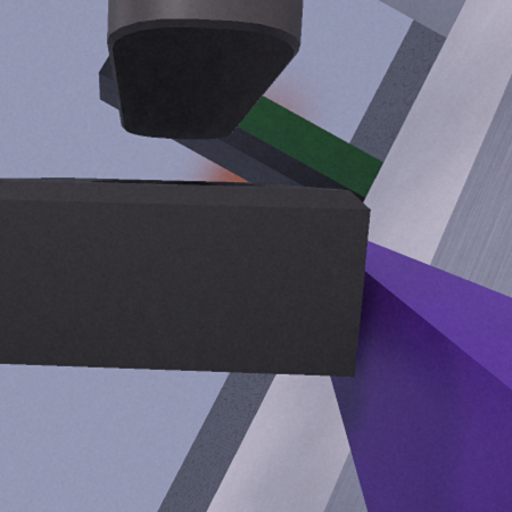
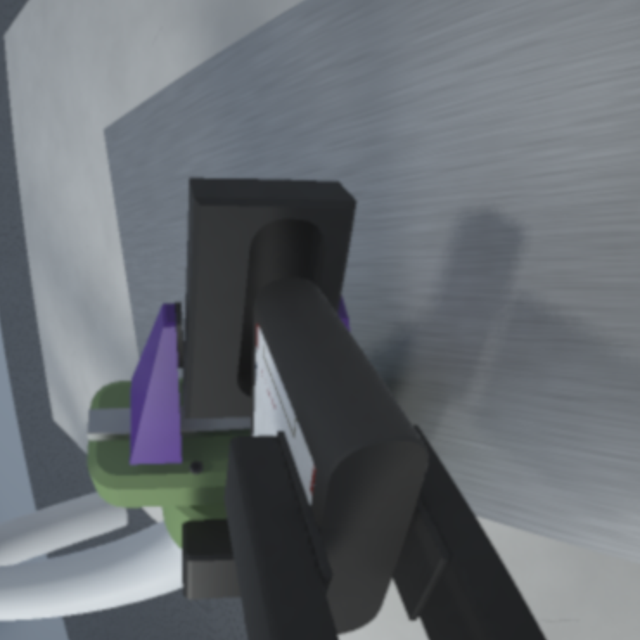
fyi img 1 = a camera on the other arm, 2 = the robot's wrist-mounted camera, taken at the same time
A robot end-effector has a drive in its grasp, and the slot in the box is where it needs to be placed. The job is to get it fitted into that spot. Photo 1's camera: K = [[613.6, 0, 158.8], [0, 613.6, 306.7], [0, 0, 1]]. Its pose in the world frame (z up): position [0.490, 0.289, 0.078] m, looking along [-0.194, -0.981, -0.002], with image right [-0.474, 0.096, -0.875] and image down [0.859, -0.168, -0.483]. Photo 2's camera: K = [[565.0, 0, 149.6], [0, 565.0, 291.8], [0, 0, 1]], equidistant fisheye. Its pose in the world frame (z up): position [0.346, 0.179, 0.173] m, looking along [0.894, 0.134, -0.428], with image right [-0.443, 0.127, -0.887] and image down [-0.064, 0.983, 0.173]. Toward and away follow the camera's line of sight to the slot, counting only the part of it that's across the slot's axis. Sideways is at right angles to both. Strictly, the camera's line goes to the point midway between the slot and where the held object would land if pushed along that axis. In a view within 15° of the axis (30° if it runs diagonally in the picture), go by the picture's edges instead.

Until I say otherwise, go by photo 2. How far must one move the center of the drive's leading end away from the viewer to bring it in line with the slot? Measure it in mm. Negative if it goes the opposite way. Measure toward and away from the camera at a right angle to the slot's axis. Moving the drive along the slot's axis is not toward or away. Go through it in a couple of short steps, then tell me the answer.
Photo 2: leading end at (284, 373), slot at (279, 317)
Photo 1: leading end at (186, 102), slot at (178, 181)
Let g be the gap along the axis, d the offset away from photo 2's camera, and s the offset to the right in photo 2
s ≈ -3.4 mm
In photo 2 it looks 13.6 mm out along the axis: 0.57 g + 0.82 d + 0.02 s = 13.6
In photo 1 it looks 9.3 mm out along the axis: 1.0 g - 0.01 d = 9.3
Solving: g = 9.4 mm, d = 10.1 mm
=> -10.1
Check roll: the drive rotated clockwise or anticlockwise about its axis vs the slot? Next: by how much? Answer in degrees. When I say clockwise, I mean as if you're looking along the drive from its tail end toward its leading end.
4° anticlockwise
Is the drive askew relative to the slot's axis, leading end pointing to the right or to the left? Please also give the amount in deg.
3° left
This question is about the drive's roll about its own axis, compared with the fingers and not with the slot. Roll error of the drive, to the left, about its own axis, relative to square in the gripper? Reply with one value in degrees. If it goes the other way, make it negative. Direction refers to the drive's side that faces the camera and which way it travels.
4
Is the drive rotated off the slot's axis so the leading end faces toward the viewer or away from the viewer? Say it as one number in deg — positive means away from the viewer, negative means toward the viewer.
6
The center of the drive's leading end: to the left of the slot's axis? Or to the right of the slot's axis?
left
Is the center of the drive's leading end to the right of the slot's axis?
no
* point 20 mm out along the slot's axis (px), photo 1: (183, 27)
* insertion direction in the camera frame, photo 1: [-0.03, 0.98, 0.21]
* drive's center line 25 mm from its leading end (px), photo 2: (309, 433)
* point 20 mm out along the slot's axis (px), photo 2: (296, 364)
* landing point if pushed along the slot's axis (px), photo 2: (277, 351)
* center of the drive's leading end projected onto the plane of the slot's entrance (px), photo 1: (184, 182)
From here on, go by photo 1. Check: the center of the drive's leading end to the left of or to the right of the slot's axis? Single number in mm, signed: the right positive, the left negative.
0.8
